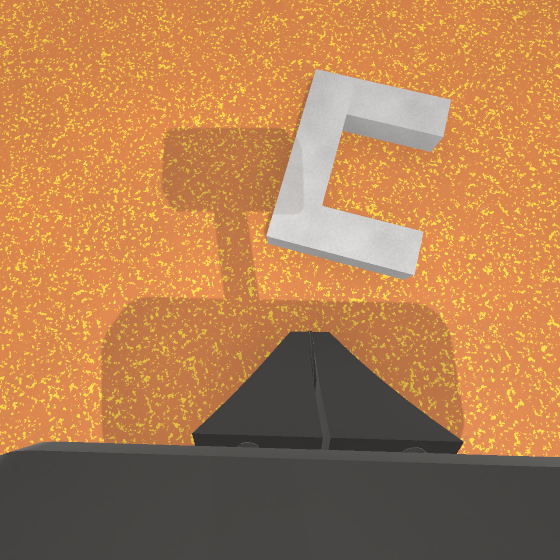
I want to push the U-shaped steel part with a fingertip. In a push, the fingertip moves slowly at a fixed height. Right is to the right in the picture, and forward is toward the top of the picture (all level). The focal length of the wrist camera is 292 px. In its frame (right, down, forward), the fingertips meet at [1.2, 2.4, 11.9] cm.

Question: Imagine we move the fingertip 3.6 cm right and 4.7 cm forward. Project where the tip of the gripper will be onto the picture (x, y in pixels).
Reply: [391, 225]

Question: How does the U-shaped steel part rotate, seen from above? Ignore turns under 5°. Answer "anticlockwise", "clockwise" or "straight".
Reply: anticlockwise

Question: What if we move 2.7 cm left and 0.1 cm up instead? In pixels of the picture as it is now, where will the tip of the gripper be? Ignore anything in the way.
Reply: [241, 338]

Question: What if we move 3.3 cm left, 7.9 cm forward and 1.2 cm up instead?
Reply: [228, 144]

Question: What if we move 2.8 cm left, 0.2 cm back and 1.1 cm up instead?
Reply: [235, 345]

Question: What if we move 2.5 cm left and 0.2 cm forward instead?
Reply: [246, 331]

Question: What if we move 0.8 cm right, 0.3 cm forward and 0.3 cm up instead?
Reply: [329, 330]

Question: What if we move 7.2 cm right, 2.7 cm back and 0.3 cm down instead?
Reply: [491, 406]
